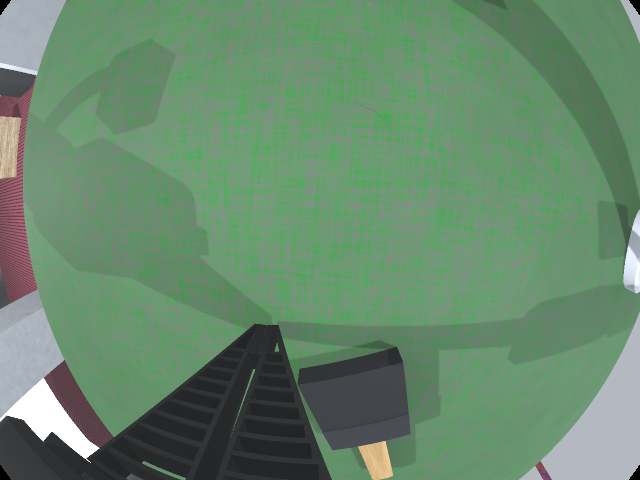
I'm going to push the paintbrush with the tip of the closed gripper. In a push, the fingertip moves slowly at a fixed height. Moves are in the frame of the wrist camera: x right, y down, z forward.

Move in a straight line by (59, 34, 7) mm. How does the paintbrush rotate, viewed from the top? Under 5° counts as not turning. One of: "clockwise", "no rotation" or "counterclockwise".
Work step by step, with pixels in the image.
The push goes from (267, 332) to (385, 384).
In the image, it goes mostly right.
The center of mass is at (368, 429).
The push's line passes above the center of mass.
Pushing right, above the center of mass, turns it clockwise.
Answer: clockwise

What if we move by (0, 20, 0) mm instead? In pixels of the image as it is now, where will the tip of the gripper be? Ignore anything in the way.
(270, 370)

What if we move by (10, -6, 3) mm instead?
(288, 319)
